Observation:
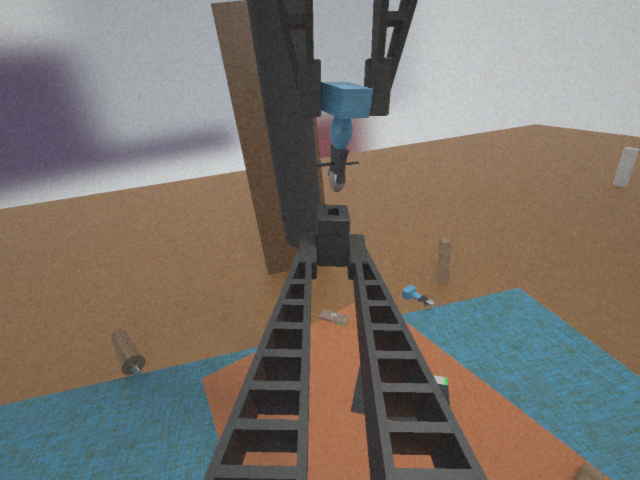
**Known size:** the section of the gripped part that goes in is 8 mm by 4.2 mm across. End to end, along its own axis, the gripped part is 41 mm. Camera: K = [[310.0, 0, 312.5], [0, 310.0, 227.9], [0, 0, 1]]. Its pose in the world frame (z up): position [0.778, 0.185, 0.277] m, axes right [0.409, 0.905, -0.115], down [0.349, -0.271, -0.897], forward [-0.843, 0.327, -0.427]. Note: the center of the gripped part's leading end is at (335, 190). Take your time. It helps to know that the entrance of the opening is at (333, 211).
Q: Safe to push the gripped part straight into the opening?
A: Not yet. Swing the gripped part's back end 3.1° left and 5.3° away from the camera, pivoting on its tip. Roll it 25.1° clockwise, as seen from its back end. Shift the gripped part 5 mm away from the camera. Then slide it straight in.
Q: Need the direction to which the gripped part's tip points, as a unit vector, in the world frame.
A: [-0.16, -0.11, -0.98]
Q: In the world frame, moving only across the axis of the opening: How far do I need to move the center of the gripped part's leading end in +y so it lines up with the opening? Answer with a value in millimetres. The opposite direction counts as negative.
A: 2
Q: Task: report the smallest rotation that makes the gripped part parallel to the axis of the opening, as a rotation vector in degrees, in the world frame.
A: [0, -6, 1]
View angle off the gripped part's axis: 66.0°
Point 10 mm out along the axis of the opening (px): (334, 190)
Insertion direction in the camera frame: [-0.01, 0.90, 0.44]
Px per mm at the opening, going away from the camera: 0.9
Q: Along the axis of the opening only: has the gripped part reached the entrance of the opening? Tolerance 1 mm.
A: No
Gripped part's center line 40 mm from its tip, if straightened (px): (339, 86)
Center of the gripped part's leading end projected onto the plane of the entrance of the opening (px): (334, 215)
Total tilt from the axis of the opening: 6.1°
